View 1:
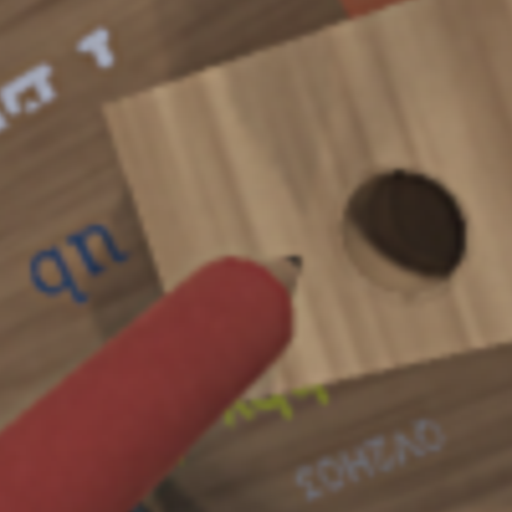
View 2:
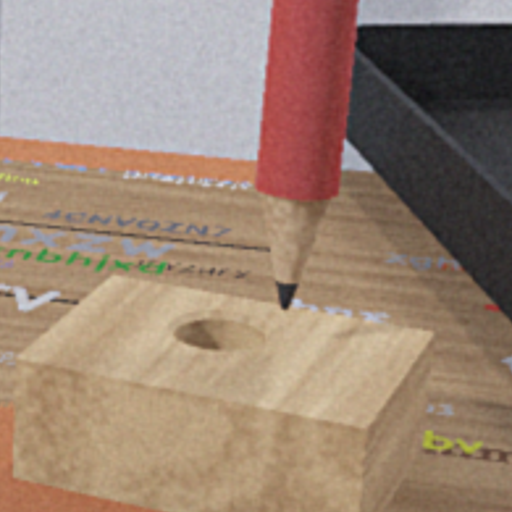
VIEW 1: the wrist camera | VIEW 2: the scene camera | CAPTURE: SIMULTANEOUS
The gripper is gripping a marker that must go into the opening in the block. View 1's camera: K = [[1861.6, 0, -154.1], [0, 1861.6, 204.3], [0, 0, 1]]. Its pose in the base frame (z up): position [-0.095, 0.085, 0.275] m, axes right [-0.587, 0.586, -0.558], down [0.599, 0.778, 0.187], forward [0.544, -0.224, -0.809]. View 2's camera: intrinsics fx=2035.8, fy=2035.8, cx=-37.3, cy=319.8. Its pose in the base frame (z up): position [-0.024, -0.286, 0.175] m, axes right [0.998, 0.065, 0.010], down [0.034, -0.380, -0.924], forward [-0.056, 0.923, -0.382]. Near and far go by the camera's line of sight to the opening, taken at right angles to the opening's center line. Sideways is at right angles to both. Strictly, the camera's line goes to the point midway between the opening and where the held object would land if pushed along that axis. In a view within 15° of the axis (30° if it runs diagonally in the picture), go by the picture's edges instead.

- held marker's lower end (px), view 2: (284, 309)
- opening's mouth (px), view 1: (399, 234)
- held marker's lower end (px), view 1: (295, 260)
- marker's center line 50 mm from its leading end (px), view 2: (311, 44)
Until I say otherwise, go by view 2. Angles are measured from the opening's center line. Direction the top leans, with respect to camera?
Away from the camera.
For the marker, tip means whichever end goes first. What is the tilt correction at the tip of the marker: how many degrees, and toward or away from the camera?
5° away from the camera
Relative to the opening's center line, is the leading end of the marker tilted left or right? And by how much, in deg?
left, 1°
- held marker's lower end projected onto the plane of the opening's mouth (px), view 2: (282, 343)
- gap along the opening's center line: 7.0 mm
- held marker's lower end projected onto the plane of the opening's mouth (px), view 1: (313, 249)
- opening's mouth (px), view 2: (220, 330)
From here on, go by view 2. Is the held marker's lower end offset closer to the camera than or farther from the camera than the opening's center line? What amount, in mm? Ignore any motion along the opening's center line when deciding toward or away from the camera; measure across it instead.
closer, 4.7 mm
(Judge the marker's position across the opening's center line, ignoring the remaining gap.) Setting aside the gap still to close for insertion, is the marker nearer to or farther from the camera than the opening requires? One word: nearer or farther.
nearer
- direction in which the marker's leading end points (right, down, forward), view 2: [-0.05, 0.95, 0.30]
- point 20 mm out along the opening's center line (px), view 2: (226, 231)
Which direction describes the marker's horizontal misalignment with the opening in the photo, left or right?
Right
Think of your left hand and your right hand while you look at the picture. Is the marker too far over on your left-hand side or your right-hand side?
It's too far over on the right-hand side.
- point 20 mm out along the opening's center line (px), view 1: (350, 265)
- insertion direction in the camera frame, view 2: [-0.01, 0.92, 0.38]
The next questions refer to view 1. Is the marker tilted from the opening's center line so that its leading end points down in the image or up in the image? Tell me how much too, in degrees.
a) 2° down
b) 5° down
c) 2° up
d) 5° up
d
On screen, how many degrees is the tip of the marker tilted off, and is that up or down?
5°, up
